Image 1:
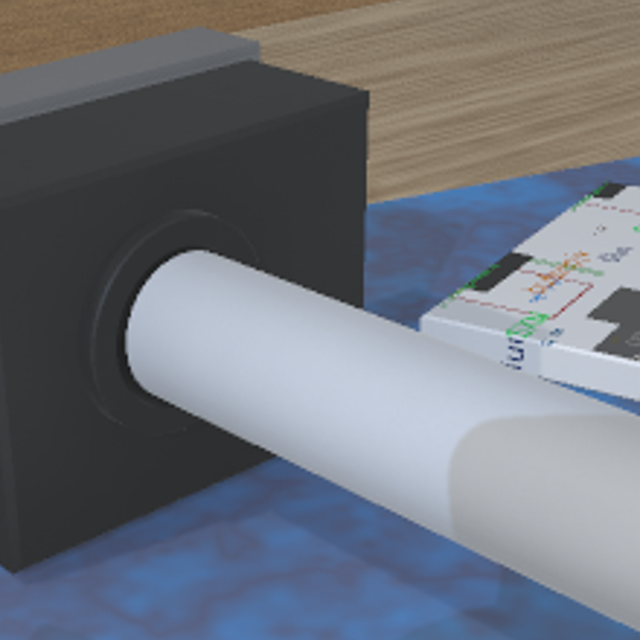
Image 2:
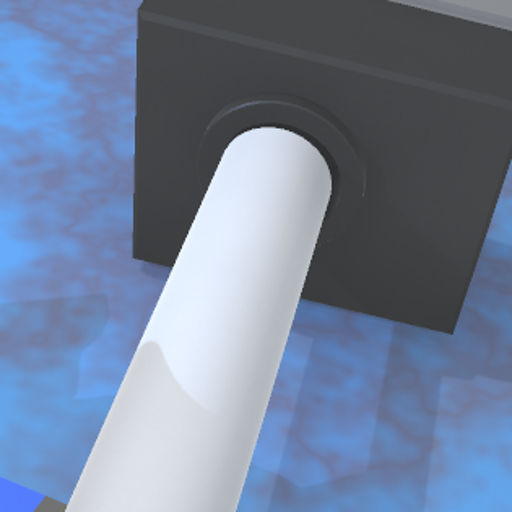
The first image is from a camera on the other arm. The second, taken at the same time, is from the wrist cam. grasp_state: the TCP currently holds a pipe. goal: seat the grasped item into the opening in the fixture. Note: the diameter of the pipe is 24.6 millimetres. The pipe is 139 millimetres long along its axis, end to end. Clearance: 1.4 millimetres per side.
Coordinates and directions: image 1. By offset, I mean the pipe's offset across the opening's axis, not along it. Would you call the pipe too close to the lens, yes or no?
Yes
